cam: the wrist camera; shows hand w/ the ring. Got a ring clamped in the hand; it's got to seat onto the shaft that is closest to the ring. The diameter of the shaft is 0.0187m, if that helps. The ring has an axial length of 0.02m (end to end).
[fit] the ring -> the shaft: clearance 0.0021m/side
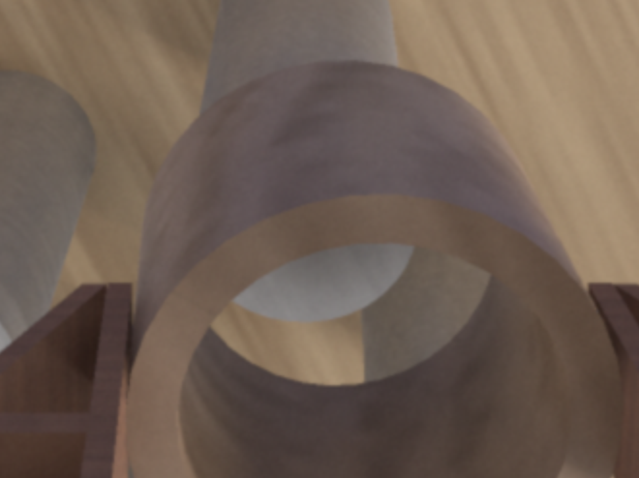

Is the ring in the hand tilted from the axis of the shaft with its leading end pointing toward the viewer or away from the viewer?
Away
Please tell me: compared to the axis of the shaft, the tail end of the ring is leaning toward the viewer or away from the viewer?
Toward
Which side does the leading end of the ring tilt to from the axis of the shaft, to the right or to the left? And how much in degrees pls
5° left
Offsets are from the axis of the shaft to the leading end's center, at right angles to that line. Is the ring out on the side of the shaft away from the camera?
No
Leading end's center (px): (338, 245)
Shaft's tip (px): (299, 220)
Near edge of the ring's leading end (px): (338, 58)
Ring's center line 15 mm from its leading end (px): (363, 369)
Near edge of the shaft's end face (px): (298, 113)
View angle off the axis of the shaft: 32°
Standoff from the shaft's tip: 7.8 mm
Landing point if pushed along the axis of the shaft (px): (337, 188)
